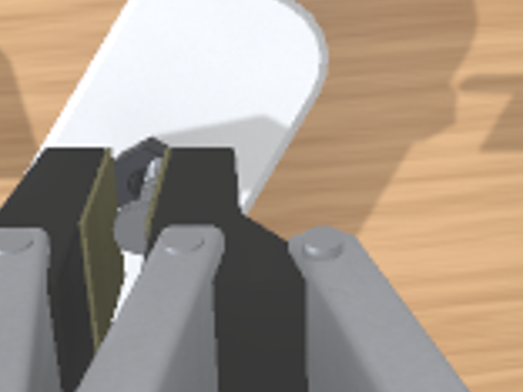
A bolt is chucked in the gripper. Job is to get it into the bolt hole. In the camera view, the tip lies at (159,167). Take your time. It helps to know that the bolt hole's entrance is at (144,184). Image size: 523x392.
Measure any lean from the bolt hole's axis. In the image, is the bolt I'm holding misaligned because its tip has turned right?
Yes
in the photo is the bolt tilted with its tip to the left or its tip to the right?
right
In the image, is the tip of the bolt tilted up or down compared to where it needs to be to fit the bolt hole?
up
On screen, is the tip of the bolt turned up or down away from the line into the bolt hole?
up
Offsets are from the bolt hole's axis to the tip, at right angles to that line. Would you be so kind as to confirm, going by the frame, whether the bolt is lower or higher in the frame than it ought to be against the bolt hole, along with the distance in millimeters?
Higher, 2.8 mm
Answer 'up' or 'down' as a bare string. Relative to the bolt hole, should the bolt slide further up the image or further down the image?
down
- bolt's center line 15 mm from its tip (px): (142,225)
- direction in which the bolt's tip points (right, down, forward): [-0.04, -0.44, 0.89]
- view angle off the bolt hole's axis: 12.4 degrees
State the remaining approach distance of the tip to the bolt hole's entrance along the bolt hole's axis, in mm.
Hard to tell from nearly end-on: probably 0 to 16 mm. A look from the side would help.
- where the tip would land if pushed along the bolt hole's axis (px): (160,165)
